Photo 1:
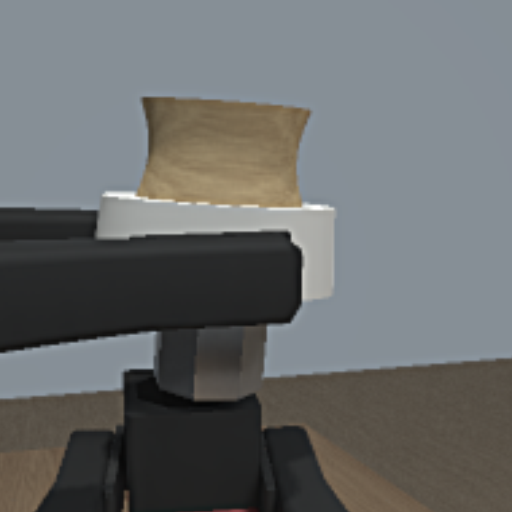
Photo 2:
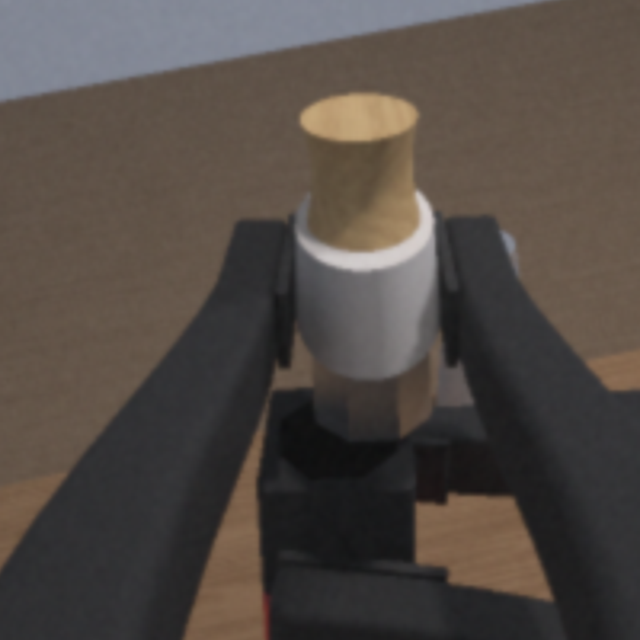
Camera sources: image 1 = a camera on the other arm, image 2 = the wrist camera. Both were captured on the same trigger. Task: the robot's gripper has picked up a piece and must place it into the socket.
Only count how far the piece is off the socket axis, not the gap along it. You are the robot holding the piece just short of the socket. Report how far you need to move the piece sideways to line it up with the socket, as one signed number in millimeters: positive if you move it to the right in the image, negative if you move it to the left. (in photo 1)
-3.1 mm
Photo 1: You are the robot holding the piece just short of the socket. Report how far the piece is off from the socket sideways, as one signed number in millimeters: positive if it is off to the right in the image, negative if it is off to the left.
+3.1 mm
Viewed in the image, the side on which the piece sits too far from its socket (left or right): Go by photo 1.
Right
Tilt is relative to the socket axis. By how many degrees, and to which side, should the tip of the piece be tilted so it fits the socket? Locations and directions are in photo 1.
5° to the right
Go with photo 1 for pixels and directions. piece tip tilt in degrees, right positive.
-5
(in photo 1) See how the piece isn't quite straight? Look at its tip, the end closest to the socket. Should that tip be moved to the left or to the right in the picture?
Right
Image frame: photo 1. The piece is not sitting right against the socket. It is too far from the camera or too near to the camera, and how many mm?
Too near to the camera, by 4.7 mm.
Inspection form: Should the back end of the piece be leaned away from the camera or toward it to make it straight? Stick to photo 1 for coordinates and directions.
The back end should be leaned 2° toward the camera.
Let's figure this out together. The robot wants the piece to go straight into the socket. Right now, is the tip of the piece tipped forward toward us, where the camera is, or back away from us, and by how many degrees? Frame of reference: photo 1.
Forward toward us, 2 degrees.
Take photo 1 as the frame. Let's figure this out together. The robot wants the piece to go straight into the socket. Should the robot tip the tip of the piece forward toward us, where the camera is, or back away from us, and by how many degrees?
Back away from us, 2 degrees.
